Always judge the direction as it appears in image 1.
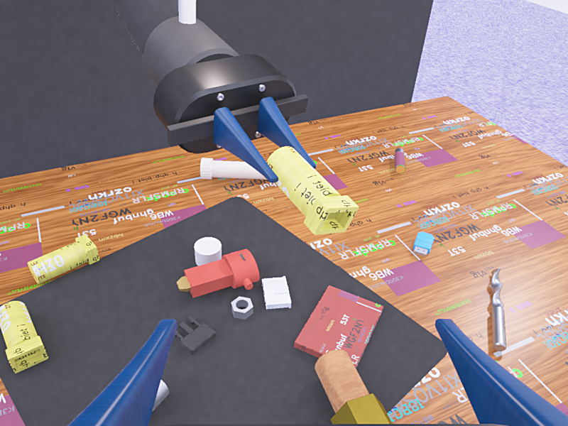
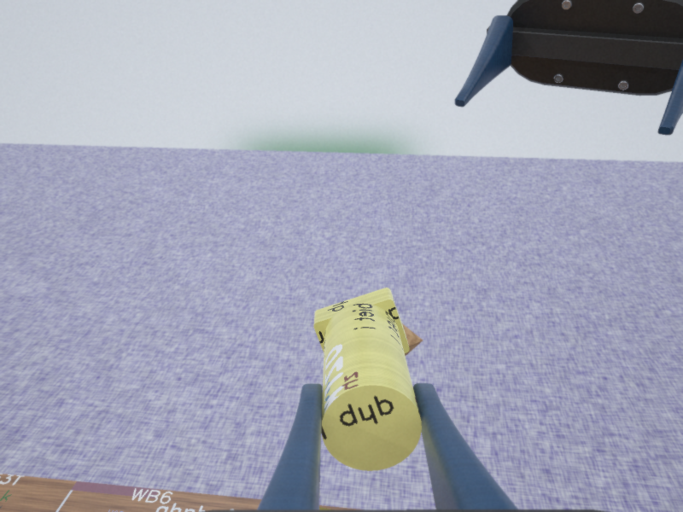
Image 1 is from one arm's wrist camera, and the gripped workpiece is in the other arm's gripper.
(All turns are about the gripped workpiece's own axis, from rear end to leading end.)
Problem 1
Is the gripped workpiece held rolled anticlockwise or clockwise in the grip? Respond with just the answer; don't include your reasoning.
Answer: Clockwise
